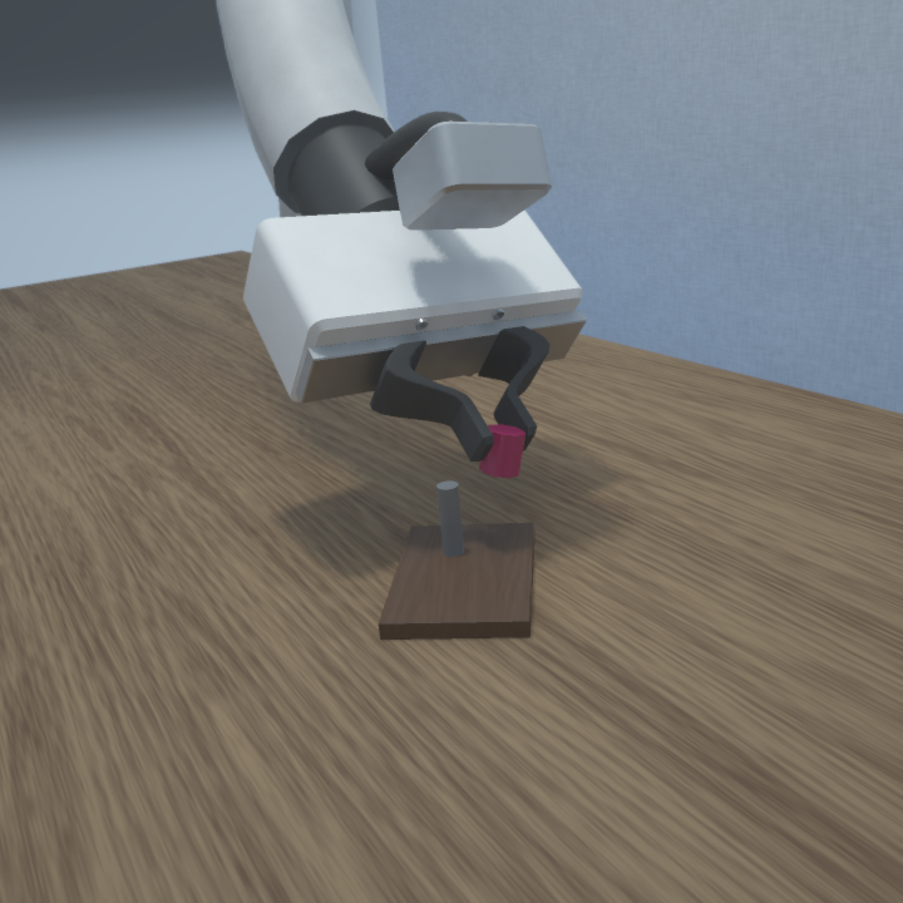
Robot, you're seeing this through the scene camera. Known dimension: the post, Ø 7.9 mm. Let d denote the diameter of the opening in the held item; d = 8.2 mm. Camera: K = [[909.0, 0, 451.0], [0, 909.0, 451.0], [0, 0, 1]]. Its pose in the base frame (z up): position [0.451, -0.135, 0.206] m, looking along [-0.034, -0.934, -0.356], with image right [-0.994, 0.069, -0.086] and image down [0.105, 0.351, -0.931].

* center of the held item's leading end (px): (499, 471)
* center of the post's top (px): (447, 485)
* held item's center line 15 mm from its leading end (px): (505, 432)
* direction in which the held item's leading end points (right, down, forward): [-0.13, 0.95, 0.28]
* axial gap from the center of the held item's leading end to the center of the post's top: 1.8 mm
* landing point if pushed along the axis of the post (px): (499, 476)
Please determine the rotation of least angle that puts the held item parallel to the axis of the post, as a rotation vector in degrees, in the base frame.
[-4, 13, 0]
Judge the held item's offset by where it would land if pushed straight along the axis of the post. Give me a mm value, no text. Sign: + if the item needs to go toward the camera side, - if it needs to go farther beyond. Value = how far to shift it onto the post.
4.5
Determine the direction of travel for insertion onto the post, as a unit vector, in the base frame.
[0.00, 0.00, -1.00]
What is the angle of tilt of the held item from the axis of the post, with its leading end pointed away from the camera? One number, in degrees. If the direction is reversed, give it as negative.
-4.5
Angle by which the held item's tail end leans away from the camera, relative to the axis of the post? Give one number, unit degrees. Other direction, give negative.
+4.5
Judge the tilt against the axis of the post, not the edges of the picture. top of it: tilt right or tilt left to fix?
left
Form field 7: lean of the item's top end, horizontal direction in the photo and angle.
Right, 12.6°
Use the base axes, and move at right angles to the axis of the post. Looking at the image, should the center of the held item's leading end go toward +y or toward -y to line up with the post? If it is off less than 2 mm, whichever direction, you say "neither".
+y
